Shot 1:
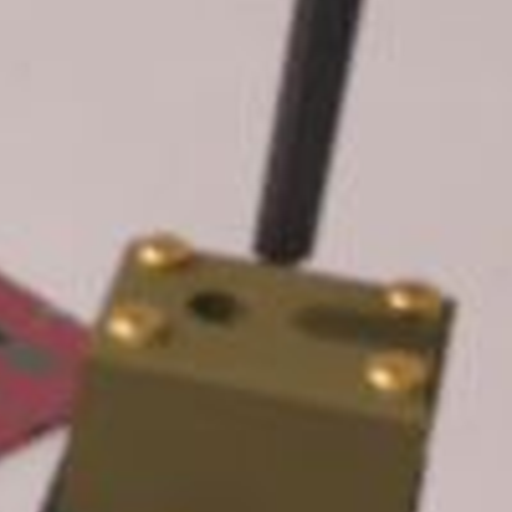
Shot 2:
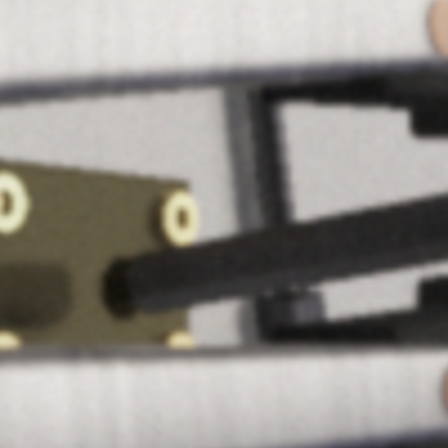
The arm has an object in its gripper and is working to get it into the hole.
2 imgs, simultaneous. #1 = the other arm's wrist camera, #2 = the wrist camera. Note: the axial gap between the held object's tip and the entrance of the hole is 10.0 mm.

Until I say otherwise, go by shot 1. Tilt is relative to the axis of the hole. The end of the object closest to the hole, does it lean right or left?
It leans right.
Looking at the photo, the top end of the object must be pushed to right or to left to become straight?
right
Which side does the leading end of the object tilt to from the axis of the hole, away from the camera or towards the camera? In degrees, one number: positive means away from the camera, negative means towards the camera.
7.3
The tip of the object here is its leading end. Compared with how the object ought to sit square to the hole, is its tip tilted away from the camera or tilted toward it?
Away from the camera
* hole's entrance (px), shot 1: (220, 306)
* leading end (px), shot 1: (282, 247)
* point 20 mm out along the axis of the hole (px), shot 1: (250, 164)
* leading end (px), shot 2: (149, 283)
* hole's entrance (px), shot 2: (123, 289)
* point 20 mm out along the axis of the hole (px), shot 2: (243, 287)
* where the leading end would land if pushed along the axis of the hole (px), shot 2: (91, 284)
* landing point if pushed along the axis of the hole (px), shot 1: (266, 317)
